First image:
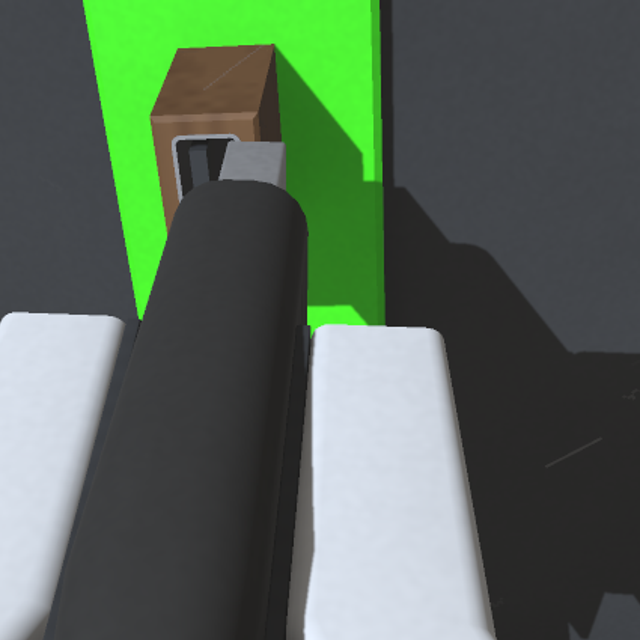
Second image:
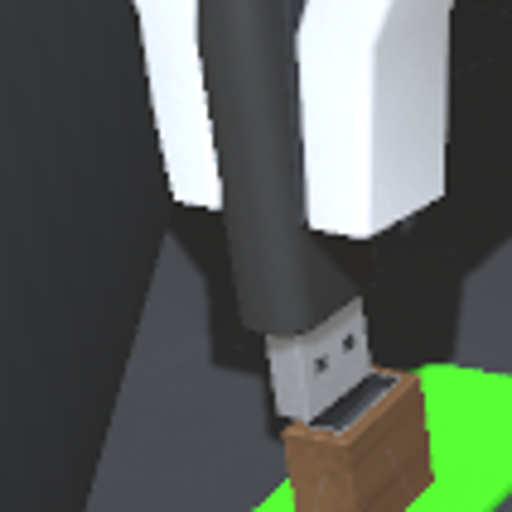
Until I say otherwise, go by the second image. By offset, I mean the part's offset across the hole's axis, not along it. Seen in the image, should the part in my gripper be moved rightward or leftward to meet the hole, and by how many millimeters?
Rightward, 2.9 mm
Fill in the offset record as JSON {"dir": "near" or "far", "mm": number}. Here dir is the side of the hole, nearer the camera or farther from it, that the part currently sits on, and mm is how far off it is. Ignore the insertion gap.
{"dir": "far", "mm": 2.1}
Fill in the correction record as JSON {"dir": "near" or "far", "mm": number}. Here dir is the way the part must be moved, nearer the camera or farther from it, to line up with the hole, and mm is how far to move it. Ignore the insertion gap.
{"dir": "near", "mm": 2.1}
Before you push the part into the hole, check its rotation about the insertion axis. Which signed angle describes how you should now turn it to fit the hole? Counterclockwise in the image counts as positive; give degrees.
+3.9°
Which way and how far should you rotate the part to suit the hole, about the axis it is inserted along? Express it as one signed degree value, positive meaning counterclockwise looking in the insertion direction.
+3.9°
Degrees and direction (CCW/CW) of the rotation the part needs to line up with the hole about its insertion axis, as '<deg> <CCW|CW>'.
3.9 CCW
